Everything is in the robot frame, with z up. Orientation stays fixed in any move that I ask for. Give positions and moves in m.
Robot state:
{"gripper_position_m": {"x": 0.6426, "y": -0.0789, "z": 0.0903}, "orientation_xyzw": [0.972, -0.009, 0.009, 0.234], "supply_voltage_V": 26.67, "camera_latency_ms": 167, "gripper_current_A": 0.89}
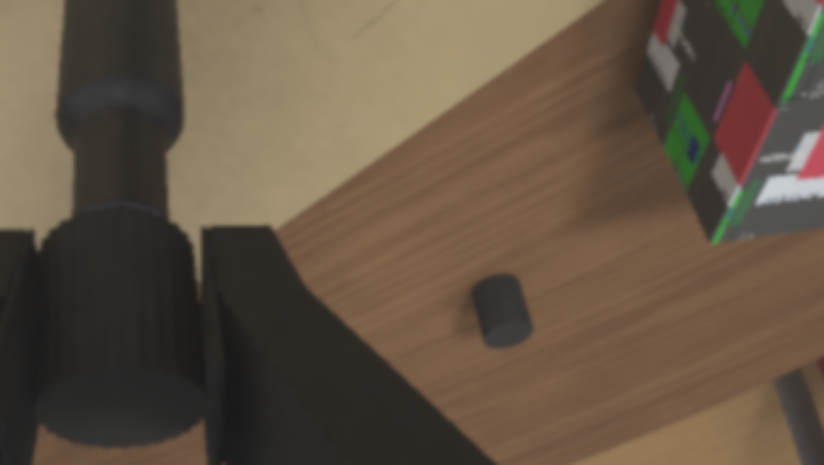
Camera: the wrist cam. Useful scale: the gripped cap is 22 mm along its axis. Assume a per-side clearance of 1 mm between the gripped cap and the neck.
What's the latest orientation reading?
[0.972, -0.009, 0.009, 0.234]
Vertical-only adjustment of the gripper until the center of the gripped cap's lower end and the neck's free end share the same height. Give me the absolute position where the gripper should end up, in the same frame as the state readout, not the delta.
{"x": 0.6426, "y": -0.0789, "z": 0.0802}
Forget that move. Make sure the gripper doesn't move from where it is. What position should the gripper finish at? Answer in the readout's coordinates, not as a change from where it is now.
{"x": 0.6426, "y": -0.0789, "z": 0.0903}
